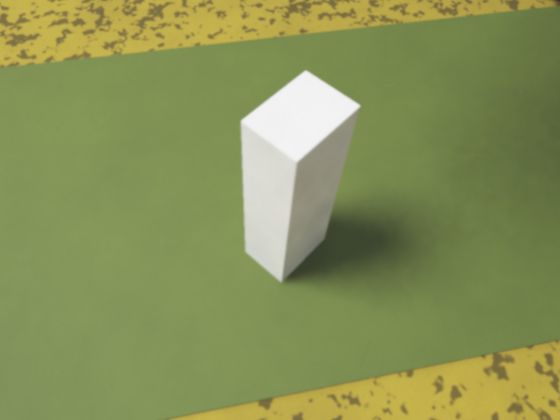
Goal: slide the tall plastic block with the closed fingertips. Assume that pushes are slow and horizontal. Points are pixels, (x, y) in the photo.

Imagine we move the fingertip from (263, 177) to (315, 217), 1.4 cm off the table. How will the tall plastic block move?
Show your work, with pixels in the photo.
In the photo, it goes mostly right.
The center of mass is at (291, 193). Projected to the push's height, it's at (286, 231).
The push's line passes above the center of mass.
Pushing right, above the center of mass, turns it clockwise.
Answer: It slides, and turns clockwise by about 55° (seen from above).
